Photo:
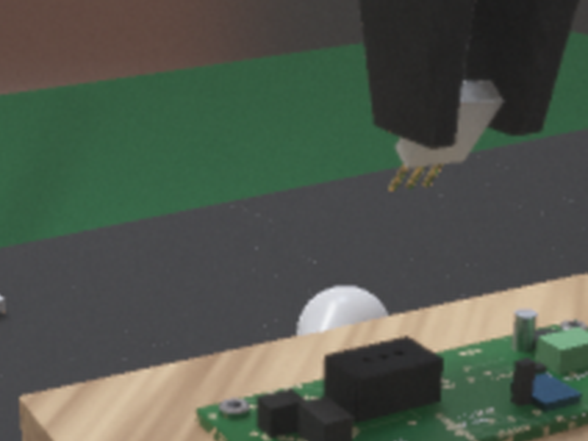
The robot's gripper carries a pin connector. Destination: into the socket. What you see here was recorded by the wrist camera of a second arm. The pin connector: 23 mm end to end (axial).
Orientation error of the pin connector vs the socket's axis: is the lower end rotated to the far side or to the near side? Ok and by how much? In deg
Far side, 28.5°

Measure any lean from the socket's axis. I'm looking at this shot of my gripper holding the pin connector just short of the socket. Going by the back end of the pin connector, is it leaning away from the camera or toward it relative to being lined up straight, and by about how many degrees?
Toward the camera, 28.5°

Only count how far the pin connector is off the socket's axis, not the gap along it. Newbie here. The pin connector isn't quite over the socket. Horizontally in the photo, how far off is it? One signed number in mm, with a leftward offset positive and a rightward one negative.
-2.8 mm

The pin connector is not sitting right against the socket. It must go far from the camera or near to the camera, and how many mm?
Far from the camera, by 3.5 mm.

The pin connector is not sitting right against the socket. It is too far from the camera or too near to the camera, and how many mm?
Too near to the camera, by 3.5 mm.
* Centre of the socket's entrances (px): (383, 356)
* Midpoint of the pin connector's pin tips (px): (409, 186)
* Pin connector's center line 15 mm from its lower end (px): (447, 126)
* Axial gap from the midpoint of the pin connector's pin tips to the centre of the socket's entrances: 0.0338 m
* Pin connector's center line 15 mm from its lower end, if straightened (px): (414, 99)
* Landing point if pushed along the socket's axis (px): (398, 364)
